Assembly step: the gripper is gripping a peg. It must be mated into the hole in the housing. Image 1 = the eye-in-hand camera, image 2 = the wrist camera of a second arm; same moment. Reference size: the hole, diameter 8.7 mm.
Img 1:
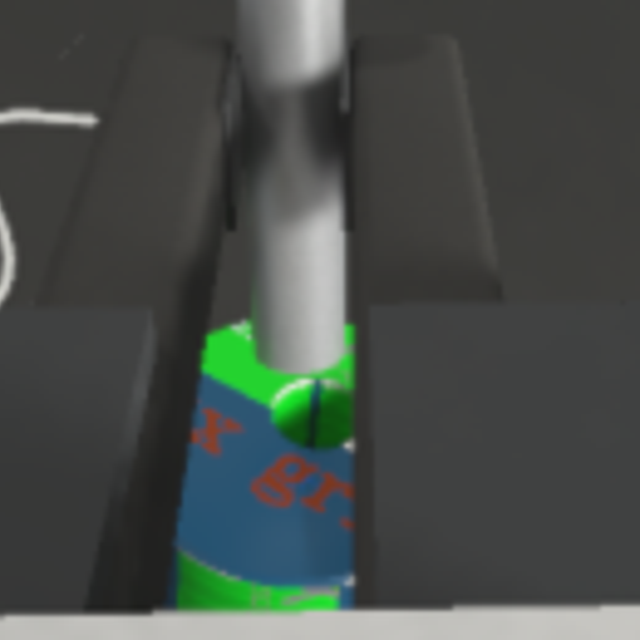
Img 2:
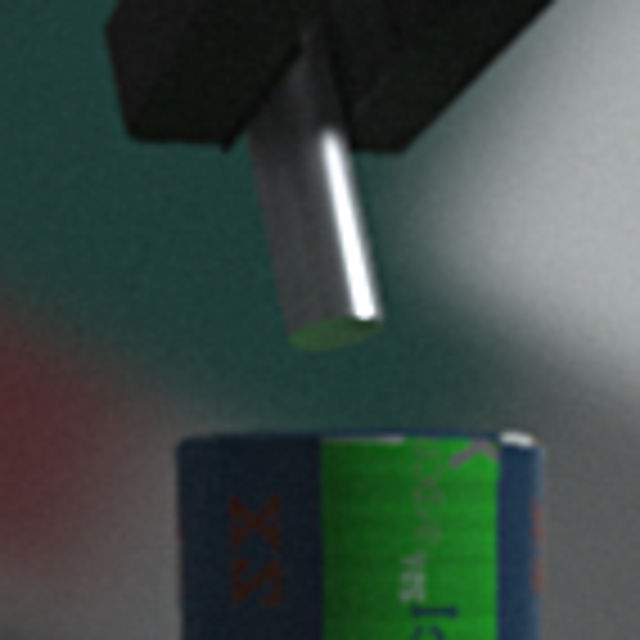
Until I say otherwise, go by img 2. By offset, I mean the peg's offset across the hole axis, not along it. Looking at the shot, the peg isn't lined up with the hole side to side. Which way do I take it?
Right
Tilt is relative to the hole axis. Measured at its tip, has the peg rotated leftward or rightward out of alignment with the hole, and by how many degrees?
Rightward, 11.3°
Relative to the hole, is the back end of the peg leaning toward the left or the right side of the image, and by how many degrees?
Toward the left side, 11.3 degrees
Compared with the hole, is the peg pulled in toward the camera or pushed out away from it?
Pulled in
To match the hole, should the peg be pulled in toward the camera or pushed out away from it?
Pushed out
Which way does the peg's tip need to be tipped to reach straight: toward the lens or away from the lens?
Away from the lens, by 10.1°.
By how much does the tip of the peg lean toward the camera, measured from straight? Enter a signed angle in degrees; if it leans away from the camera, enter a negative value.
10.1°
